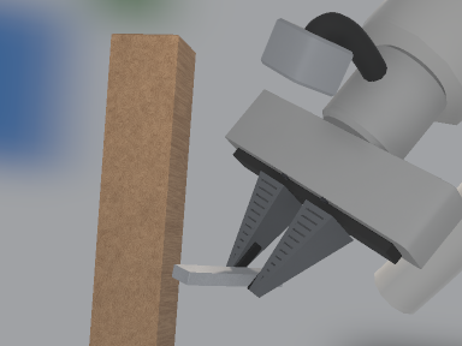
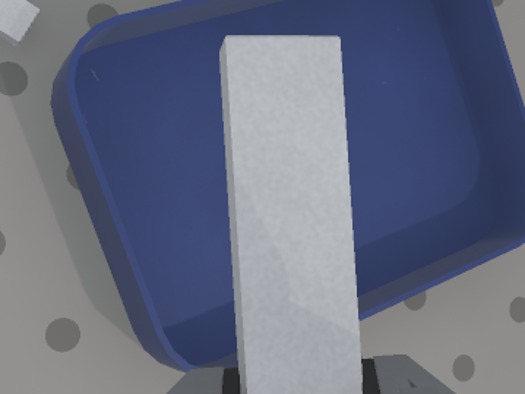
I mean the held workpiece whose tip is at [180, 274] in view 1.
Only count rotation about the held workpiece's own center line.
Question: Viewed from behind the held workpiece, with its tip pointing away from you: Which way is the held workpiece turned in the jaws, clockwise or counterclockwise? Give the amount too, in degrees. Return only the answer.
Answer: clockwise, 11.0°
